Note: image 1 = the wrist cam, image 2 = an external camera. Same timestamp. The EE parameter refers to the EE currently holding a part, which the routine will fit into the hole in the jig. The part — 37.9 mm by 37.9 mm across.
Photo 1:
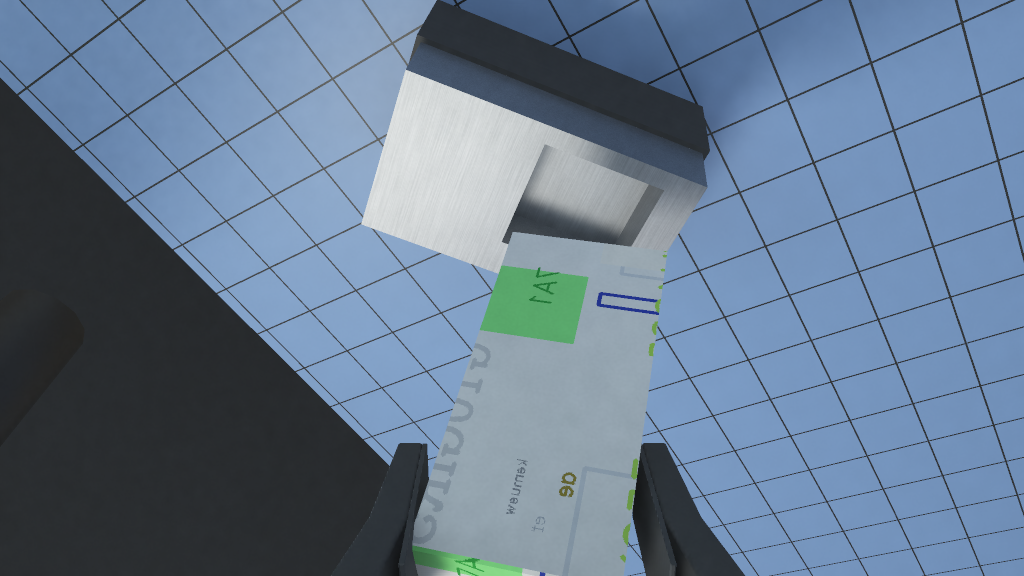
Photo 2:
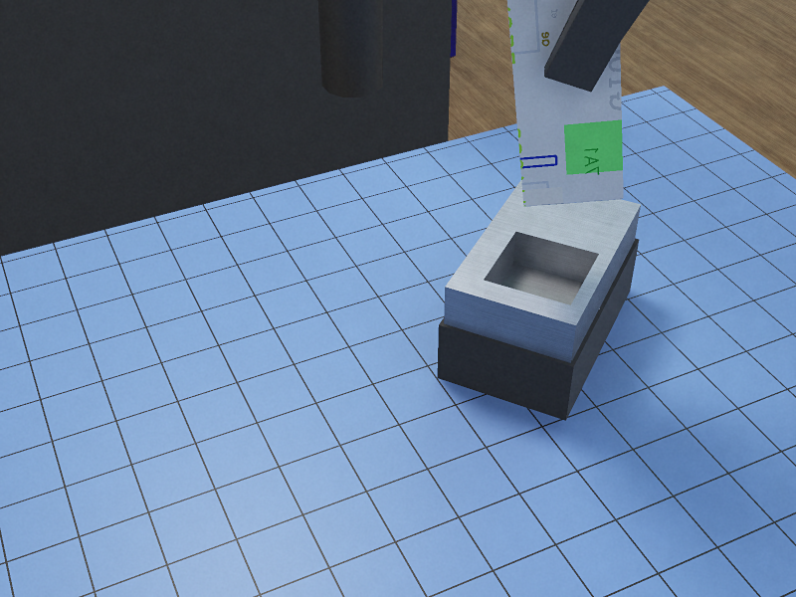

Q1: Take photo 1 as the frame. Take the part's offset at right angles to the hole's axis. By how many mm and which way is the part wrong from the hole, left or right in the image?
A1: 3.8 mm right
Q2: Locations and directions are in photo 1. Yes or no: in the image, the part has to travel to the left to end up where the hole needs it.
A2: Yes
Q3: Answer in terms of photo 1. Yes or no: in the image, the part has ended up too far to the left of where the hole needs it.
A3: No
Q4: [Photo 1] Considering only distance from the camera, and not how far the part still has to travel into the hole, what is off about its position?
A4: It is too close to the camera
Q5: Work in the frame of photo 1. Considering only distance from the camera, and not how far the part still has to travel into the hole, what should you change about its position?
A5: Move it farther from the camera
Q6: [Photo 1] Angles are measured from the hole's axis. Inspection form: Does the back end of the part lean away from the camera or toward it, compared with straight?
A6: The back end leans 8.2° away from the camera.
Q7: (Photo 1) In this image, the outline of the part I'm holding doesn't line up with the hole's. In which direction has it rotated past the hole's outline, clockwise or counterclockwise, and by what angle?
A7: Counterclockwise, 21.0°.
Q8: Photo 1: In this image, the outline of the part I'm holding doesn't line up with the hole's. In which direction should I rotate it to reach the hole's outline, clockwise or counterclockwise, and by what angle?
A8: Clockwise, 21.0°.
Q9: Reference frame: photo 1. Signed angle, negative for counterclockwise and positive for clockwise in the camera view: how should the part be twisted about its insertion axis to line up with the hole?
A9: 21.0°
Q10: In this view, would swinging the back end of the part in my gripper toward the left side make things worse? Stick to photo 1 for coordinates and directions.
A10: Yes
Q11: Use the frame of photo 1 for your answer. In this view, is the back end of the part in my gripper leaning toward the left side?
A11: Yes
